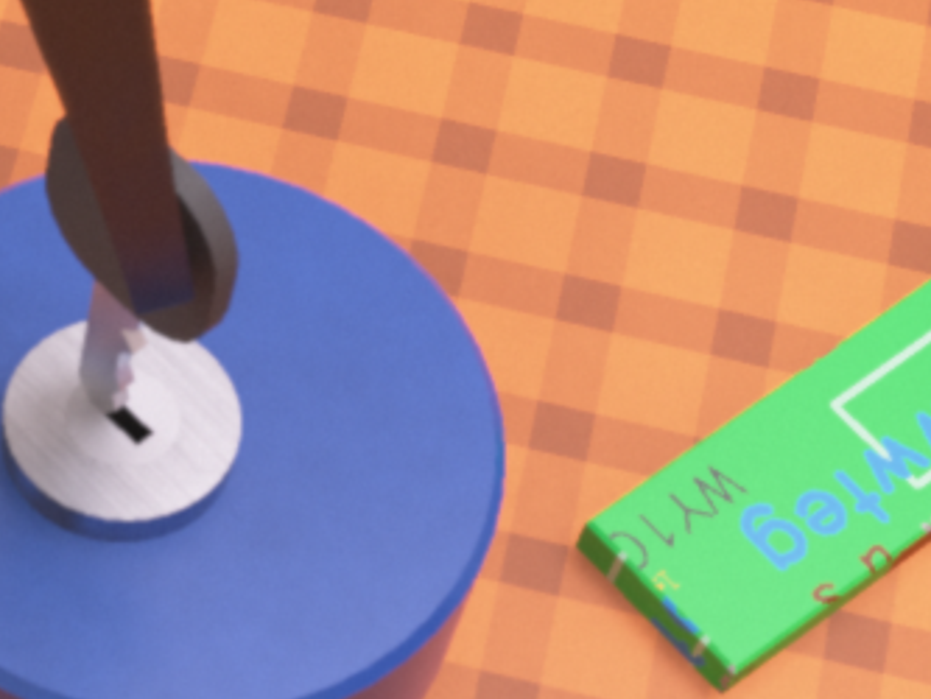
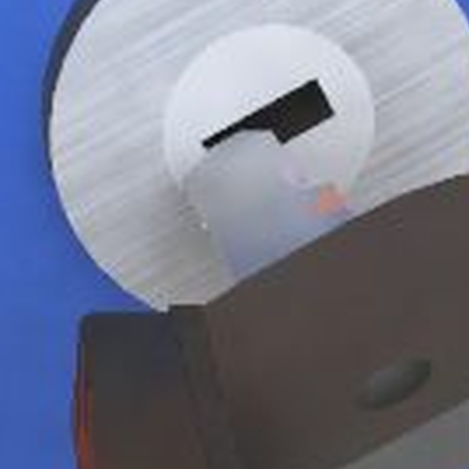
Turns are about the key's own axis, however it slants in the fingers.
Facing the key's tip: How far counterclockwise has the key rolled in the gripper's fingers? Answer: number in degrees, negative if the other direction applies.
-31

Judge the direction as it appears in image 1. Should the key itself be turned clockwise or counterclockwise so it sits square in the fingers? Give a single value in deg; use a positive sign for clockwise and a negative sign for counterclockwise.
31

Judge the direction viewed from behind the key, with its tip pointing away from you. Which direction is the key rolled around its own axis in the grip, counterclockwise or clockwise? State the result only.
counterclockwise

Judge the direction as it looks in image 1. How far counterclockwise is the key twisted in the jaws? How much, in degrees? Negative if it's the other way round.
31
